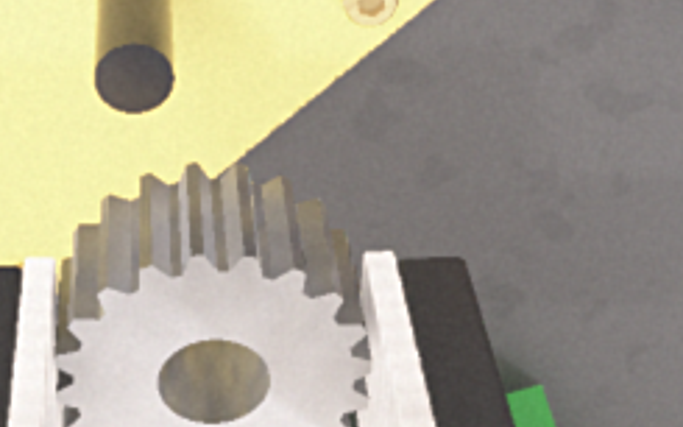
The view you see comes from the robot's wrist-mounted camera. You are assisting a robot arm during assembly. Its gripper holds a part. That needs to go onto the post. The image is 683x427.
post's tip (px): (134, 79)
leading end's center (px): (207, 284)
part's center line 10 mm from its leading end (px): (213, 370)
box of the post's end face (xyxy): [93, 44, 174, 114]
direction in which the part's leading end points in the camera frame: [-0.02, -0.56, 0.83]
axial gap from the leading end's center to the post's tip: 23.1 mm
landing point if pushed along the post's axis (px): (196, 125)
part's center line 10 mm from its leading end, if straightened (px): (213, 370)

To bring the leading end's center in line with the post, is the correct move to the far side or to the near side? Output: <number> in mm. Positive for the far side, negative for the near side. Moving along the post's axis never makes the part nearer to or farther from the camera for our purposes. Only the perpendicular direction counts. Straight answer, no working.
-5.1

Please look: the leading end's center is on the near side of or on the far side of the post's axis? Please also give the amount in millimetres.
far side, 5.1 mm
